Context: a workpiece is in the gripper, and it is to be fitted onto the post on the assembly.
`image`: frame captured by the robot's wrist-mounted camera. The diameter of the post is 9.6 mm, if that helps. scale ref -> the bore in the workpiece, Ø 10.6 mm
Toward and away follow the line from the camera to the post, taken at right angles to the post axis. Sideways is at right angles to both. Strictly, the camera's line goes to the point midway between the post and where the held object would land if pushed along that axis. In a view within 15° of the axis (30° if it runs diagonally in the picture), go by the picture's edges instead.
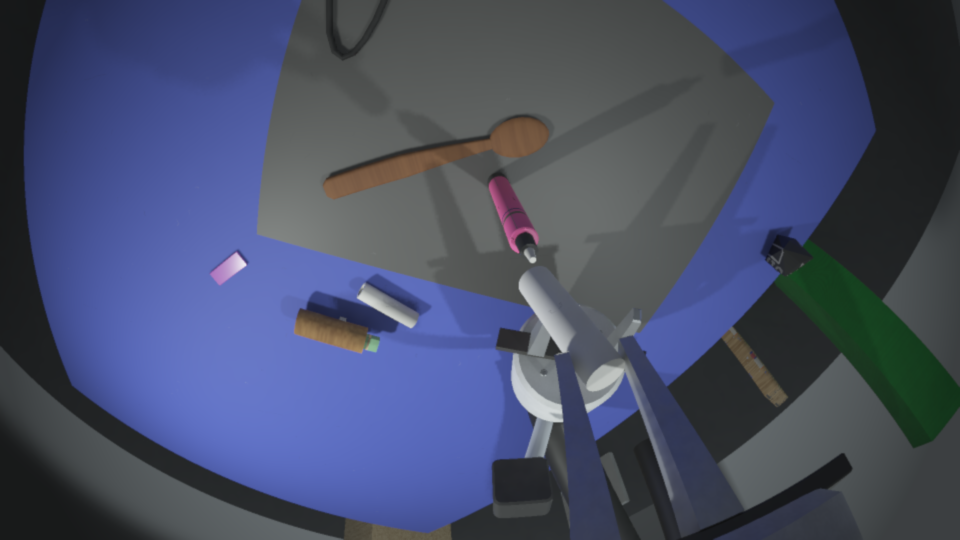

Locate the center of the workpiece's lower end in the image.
x=534, y=280
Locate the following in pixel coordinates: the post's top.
x=532, y=260
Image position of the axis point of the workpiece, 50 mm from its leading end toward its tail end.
x=601, y=368
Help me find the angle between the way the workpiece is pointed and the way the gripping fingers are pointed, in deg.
17°
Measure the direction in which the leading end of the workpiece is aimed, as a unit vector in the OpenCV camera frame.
[-0.31, -0.53, 0.79]
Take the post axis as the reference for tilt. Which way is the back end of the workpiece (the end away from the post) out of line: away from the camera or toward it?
Away from the camera
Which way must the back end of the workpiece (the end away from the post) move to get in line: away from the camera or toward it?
Toward it
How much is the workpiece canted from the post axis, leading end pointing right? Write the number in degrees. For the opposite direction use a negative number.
-11
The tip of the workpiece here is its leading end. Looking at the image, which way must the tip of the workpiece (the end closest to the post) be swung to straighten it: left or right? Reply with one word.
right
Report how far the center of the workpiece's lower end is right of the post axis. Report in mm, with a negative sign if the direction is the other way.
-2.7
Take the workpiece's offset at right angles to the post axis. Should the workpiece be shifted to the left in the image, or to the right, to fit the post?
It should be shifted to the right.
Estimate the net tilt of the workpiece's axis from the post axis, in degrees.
13°
